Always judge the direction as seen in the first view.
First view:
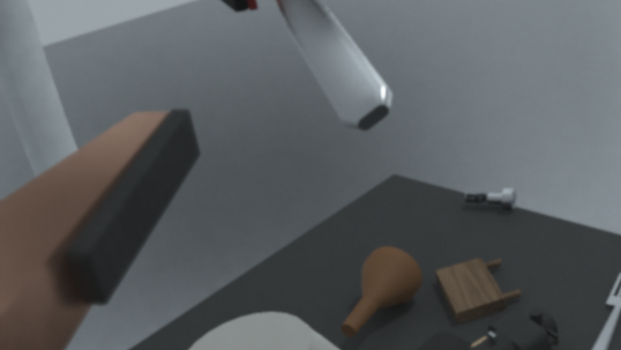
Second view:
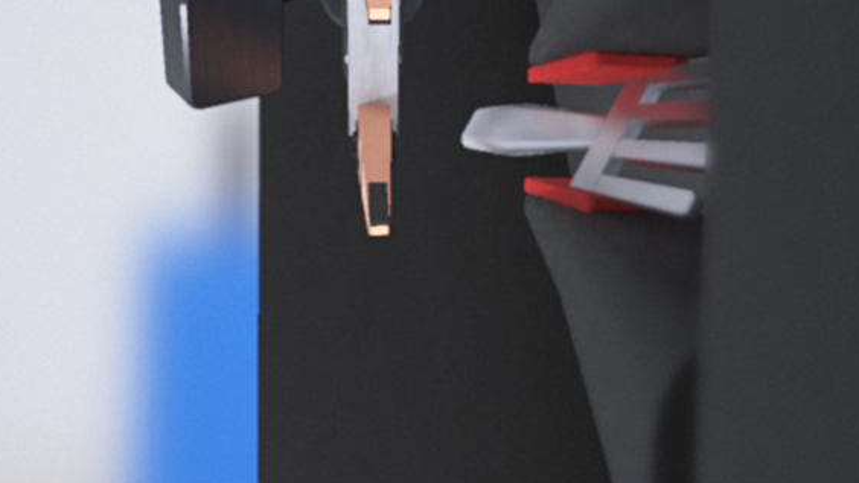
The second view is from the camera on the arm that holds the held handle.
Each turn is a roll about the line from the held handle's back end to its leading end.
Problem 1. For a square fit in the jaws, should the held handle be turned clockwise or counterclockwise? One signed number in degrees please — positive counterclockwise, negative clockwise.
-28
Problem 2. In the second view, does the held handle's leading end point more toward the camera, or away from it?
away
